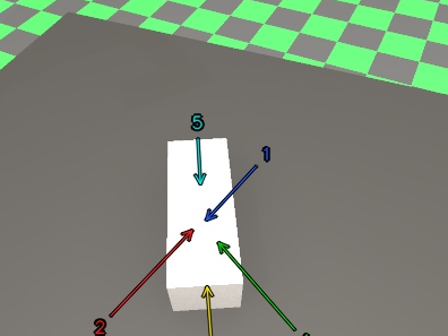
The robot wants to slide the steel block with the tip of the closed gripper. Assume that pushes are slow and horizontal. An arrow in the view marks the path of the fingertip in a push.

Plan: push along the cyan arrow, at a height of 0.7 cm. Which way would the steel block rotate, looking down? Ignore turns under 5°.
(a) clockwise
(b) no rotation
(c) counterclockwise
b
